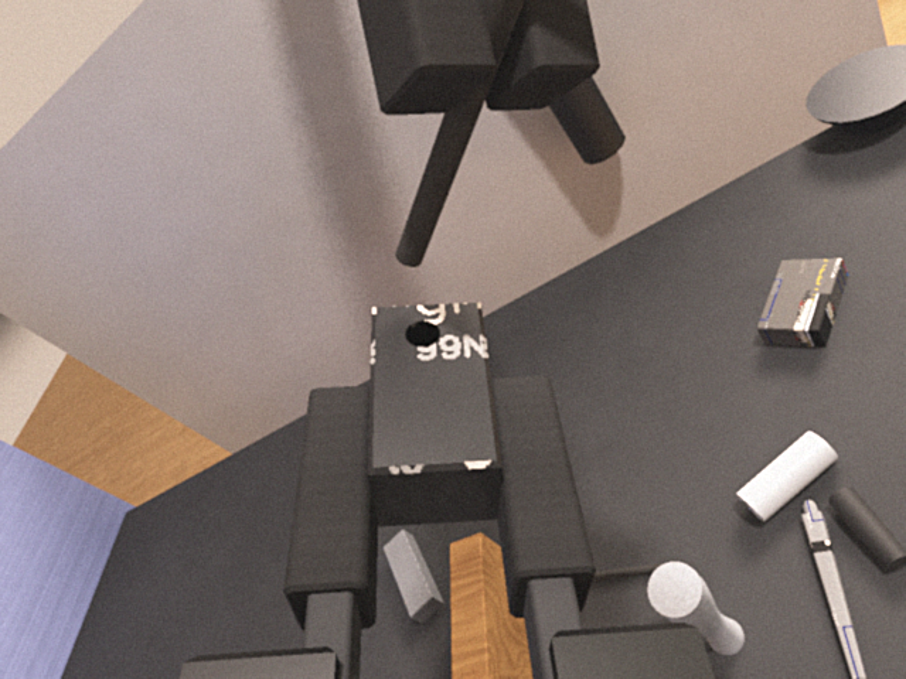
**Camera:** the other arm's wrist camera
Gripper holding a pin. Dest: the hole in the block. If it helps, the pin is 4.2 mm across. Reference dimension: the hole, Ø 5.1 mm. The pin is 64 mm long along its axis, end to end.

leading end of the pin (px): (408, 257)
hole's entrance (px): (422, 333)
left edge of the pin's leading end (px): (395, 254)
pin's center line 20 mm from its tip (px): (452, 139)
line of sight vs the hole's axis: 41 degrees
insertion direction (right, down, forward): [0.01, 0.64, 0.77]
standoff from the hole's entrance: 5 mm
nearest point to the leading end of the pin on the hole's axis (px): (421, 309)
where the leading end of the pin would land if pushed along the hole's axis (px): (410, 282)

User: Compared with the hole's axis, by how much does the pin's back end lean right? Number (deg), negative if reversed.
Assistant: 20

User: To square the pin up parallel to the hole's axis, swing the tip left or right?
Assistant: right

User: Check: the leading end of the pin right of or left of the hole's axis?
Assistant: left

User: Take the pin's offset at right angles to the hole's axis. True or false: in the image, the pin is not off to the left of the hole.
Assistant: False

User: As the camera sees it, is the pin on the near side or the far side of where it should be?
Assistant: the far side

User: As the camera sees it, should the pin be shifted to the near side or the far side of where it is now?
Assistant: the near side

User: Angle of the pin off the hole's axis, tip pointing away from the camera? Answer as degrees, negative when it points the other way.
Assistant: -4

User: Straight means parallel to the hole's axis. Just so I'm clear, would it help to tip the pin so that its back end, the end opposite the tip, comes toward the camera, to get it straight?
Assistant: Yes
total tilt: 20 degrees
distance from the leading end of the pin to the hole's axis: 11 mm
